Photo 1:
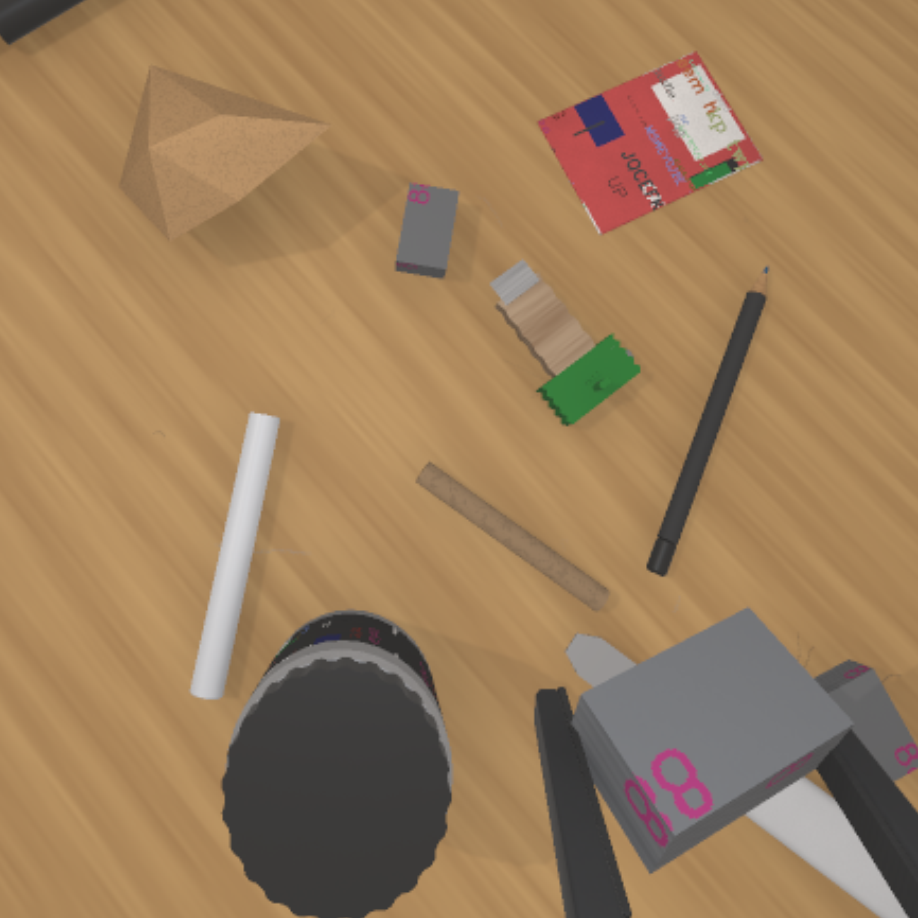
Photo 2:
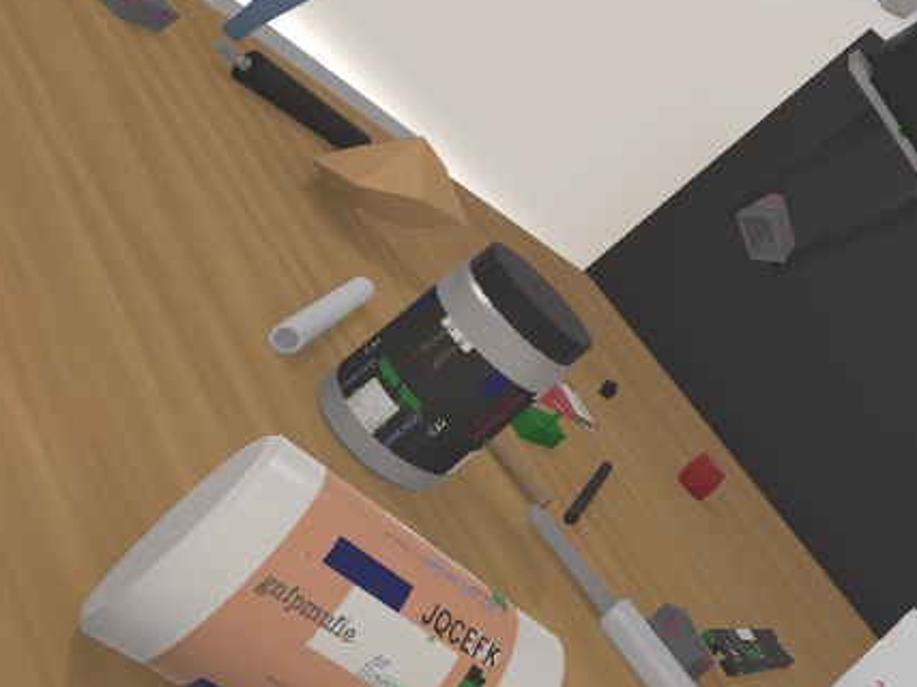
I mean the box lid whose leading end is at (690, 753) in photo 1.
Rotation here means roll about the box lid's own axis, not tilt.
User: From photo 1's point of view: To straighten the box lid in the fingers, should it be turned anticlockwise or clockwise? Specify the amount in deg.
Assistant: clockwise, 25°
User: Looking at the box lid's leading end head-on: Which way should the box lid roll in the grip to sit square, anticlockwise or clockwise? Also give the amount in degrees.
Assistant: anticlockwise, 25°
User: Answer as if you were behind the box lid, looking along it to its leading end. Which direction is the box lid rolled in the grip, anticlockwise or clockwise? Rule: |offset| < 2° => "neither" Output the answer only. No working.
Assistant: anticlockwise
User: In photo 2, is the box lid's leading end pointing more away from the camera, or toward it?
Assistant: toward
